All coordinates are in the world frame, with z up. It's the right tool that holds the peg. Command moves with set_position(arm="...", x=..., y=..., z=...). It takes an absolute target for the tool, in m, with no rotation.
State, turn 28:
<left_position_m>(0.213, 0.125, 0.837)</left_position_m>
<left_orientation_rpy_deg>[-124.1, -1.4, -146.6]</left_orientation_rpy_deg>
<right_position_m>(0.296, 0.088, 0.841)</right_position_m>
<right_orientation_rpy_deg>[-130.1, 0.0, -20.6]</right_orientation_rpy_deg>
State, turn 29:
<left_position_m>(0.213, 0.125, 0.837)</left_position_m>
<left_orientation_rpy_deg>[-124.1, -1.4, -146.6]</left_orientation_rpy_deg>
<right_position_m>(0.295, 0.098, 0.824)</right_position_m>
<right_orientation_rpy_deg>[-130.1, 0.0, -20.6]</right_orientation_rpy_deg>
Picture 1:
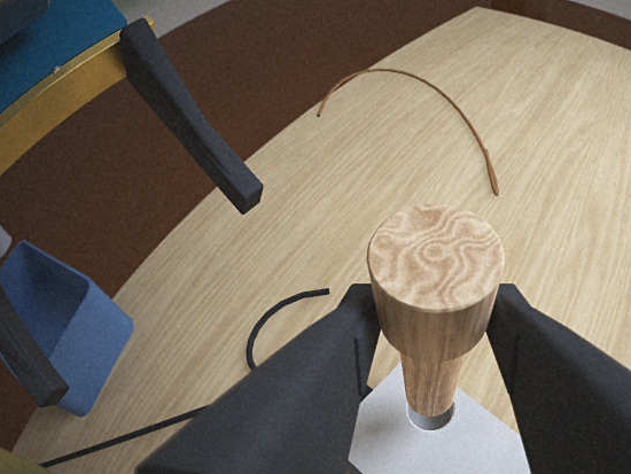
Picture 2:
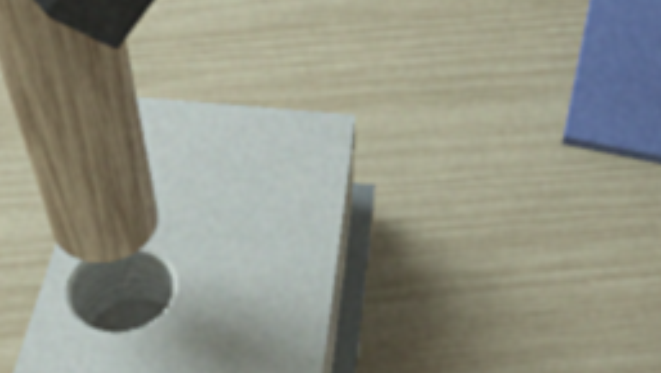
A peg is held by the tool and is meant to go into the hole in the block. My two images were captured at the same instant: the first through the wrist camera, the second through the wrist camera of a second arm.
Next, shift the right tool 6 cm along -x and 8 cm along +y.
set_position(arm="right", x=0.235, y=0.178, z=0.824)
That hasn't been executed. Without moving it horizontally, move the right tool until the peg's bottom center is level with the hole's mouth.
set_position(arm="right", x=0.295, y=0.098, z=0.801)
